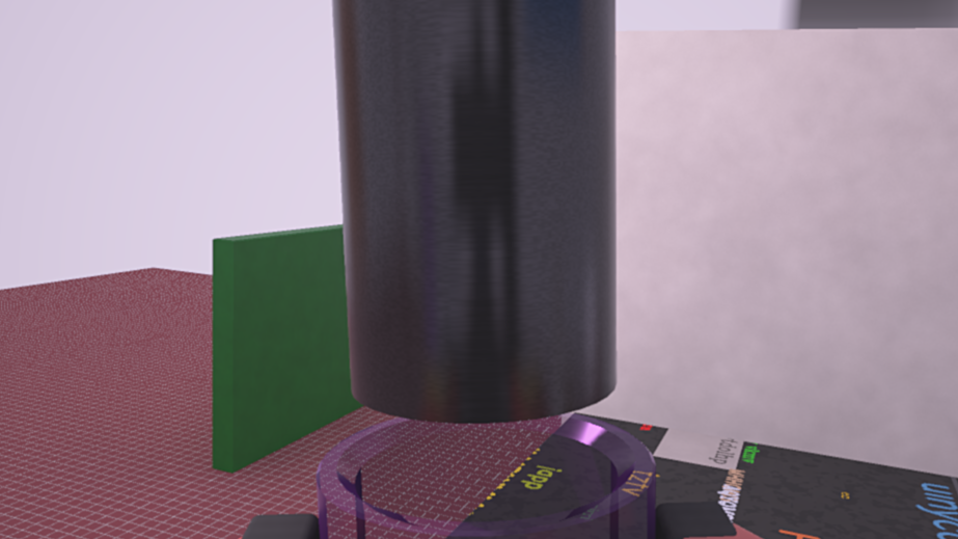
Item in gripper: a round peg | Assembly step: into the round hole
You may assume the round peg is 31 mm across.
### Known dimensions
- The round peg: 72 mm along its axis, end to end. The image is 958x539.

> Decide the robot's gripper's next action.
It's lined up and straight, so push it straight in.

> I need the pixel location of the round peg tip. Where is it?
(484, 380)

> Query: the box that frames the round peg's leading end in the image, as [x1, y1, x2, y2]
[351, 349, 616, 423]

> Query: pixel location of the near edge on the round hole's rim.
(487, 512)

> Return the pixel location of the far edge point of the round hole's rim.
(484, 414)

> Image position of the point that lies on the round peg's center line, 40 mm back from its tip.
(475, 31)

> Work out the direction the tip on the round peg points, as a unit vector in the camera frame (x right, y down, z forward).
[0.02, 0.99, 0.14]

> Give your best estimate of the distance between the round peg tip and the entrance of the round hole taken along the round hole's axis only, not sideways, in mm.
9.3 mm

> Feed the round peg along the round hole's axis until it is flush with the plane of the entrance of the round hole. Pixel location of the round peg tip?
(486, 455)

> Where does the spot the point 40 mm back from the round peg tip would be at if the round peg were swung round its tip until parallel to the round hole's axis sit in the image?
(475, 31)
